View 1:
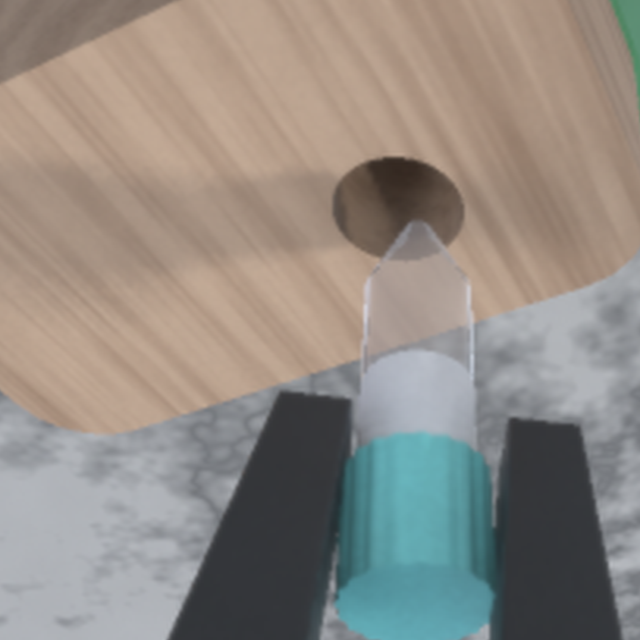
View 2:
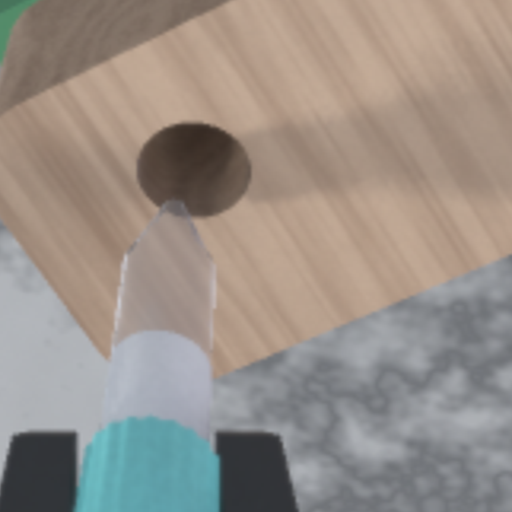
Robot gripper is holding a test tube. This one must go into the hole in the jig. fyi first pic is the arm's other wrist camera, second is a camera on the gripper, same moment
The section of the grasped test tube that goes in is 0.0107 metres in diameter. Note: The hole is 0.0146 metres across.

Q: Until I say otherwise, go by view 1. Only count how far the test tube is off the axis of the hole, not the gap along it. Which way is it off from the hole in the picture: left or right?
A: Right

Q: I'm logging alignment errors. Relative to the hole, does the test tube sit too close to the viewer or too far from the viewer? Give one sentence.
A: It sits too close to the viewer.

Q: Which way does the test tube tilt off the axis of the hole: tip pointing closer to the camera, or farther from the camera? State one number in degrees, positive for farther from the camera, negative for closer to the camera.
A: 1.3

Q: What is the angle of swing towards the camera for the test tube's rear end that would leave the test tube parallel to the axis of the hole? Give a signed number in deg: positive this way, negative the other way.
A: -1.3

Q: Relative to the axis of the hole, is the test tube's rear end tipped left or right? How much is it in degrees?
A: 2.2° right
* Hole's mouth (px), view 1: (398, 211)
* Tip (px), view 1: (418, 230)
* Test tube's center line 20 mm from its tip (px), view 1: (417, 368)
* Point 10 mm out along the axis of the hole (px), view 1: (393, 275)
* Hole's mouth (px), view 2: (193, 170)
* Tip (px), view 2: (174, 208)
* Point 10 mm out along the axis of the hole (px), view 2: (192, 229)
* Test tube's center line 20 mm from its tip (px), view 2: (162, 348)
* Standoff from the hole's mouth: 5 mm
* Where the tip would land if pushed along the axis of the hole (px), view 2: (175, 181)
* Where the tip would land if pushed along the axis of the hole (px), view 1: (420, 201)
